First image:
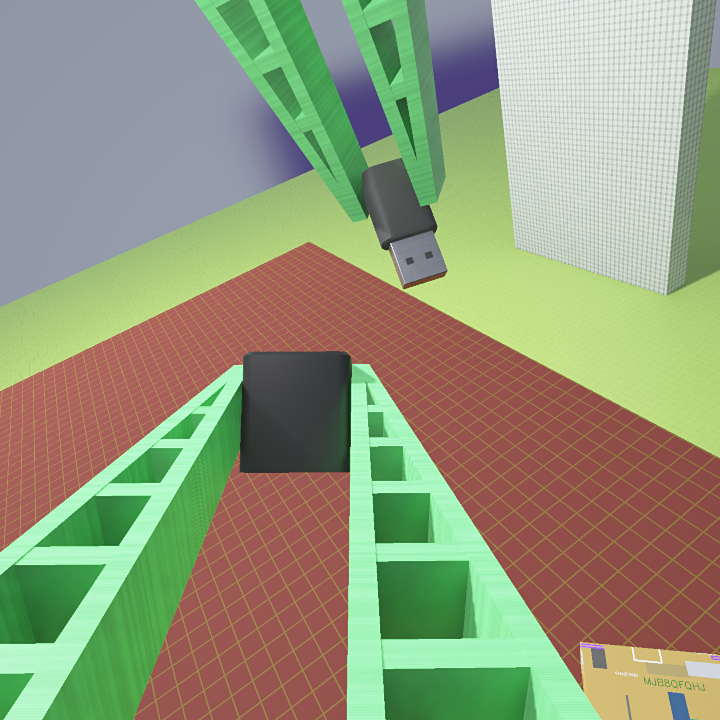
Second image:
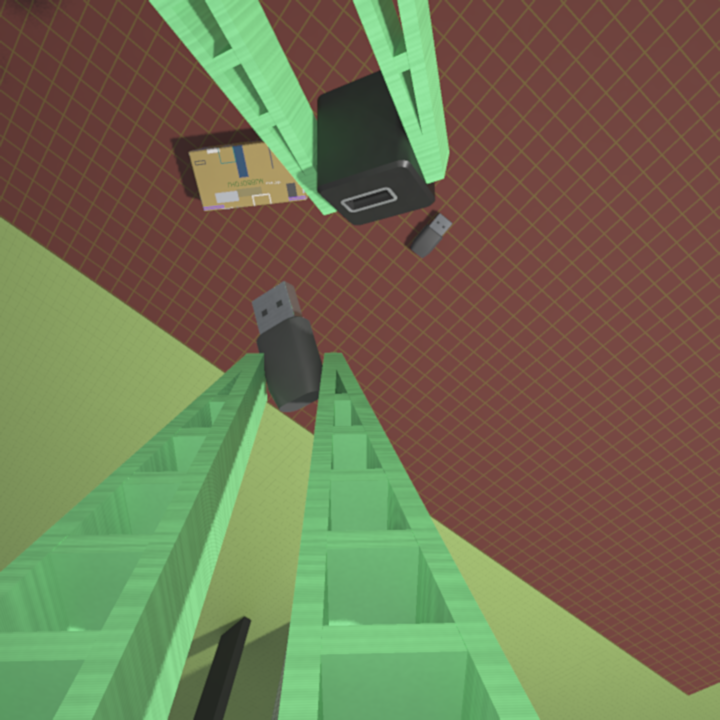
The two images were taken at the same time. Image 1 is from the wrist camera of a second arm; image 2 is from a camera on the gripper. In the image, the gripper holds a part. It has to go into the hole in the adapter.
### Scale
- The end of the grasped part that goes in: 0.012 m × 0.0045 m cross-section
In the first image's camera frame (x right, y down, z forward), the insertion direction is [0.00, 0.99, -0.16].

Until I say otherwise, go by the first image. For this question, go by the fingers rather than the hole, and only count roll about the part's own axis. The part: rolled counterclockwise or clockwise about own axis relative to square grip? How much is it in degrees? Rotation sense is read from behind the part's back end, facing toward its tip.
counterclockwise, 31.9°
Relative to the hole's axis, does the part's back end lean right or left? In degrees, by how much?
left, 18.4°
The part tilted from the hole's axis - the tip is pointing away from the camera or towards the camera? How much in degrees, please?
away, 0.6°
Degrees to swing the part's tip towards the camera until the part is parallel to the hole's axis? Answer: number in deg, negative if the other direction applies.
0.6
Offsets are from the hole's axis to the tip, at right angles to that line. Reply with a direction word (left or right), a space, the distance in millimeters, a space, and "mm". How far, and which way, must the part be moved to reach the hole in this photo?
left 30.2 mm
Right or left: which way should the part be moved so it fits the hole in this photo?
left
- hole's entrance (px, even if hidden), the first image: (309, 357)
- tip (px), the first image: (425, 280)
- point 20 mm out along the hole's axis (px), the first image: (310, 283)
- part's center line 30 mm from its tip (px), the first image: (388, 179)
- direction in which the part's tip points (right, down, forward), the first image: [0.32, 0.94, -0.15]
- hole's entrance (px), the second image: (368, 200)
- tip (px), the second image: (272, 293)
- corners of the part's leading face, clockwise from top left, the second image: (251, 301), (284, 280), (294, 285), (261, 306)
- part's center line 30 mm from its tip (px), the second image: (299, 390)
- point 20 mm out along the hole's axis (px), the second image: (370, 270)
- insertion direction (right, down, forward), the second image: [-0.01, -0.97, 0.25]
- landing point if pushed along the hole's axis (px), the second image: (274, 227)
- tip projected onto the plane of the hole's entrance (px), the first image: (427, 357)
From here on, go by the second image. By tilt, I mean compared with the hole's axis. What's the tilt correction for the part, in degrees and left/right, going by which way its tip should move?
15.4° right
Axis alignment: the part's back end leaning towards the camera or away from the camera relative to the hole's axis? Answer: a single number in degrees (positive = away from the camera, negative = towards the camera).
-10.3
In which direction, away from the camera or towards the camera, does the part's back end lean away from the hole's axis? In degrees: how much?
towards, 10.3°
